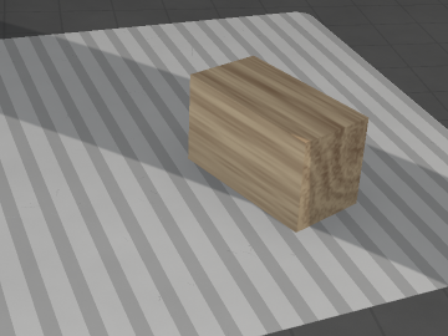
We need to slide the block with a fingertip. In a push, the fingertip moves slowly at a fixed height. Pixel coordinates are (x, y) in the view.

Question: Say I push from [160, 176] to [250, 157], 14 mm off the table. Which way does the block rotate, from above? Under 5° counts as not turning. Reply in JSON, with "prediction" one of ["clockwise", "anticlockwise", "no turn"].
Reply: {"prediction": "clockwise"}
